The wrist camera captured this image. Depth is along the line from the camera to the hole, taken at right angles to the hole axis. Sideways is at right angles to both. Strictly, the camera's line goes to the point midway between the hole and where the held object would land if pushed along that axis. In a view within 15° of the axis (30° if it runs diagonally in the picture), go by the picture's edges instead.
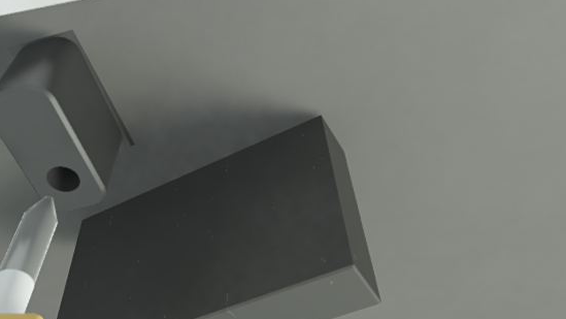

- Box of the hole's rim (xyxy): [46, 166, 80, 191]
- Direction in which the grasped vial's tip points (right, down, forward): [0.02, -0.56, 0.83]
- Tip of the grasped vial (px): (48,198)
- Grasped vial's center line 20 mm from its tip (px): (25,255)
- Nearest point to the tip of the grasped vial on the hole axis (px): (51,210)
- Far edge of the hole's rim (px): (58,190)
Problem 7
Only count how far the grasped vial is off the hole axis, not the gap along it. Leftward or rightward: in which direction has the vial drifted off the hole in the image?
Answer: Leftward
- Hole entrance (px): (63,179)
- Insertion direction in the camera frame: [0.02, -0.56, 0.83]
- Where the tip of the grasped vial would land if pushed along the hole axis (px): (61,168)
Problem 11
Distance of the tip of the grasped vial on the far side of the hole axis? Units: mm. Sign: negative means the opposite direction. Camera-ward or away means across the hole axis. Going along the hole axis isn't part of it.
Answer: -4
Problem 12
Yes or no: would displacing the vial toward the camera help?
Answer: No
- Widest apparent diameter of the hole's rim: 35 px
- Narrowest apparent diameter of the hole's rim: 25 px
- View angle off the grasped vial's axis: 46 degrees
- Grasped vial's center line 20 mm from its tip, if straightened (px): (25,255)
